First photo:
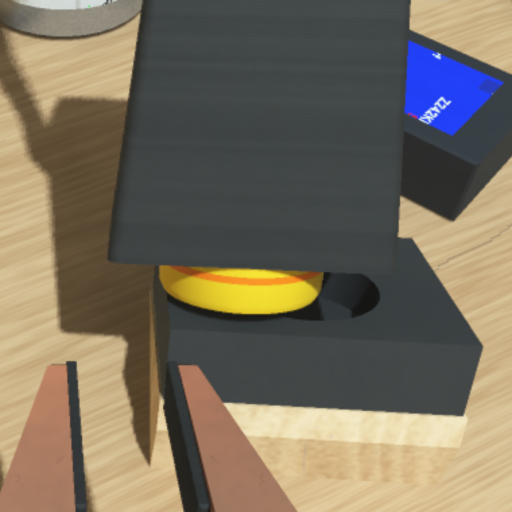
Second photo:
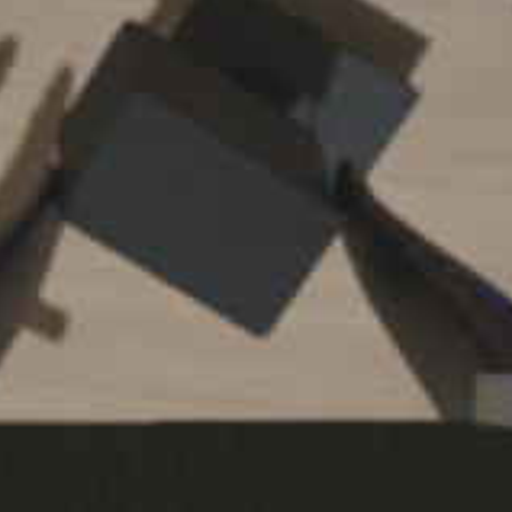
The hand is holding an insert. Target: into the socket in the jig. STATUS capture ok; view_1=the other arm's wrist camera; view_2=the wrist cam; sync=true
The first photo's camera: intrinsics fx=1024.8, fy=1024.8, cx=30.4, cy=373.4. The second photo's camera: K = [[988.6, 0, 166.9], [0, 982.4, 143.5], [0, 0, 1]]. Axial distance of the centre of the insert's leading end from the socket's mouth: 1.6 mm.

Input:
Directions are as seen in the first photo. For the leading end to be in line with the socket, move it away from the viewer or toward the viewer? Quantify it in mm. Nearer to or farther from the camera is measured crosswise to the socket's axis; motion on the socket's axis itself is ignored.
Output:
away, 8.6 mm
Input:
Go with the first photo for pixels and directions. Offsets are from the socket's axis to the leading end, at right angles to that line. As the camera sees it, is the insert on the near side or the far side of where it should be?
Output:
the near side
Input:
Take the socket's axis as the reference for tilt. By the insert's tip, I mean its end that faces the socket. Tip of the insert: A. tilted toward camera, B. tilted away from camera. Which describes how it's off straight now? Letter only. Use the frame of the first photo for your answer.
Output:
A
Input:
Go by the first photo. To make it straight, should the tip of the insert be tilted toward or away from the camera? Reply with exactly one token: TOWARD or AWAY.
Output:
AWAY
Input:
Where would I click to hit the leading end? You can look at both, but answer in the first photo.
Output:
[238, 287]
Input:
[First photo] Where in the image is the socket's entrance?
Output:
[298, 284]
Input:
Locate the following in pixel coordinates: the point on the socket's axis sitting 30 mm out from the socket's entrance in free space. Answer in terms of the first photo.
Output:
[325, 133]
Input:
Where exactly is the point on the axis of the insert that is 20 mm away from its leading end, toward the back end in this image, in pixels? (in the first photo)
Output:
[249, 182]
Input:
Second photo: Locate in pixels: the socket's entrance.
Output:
[248, 132]
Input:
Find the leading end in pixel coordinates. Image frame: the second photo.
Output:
[186, 129]
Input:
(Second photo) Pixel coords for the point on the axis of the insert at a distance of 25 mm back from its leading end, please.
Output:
[190, 150]
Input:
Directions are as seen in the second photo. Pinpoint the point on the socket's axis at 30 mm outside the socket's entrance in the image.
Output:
[256, 173]
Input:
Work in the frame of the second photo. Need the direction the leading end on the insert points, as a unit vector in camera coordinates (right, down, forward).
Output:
[-0.01, -0.18, 0.98]
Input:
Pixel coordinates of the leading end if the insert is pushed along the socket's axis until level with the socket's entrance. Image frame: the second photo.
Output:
[186, 127]
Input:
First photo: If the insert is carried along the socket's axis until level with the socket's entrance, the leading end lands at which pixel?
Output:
[237, 295]
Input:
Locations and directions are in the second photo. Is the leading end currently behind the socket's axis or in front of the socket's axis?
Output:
in front
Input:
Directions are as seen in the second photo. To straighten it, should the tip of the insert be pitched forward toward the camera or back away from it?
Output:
The tip should be pitched forward toward the camera.
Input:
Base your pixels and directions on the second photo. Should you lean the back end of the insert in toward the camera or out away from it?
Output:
away
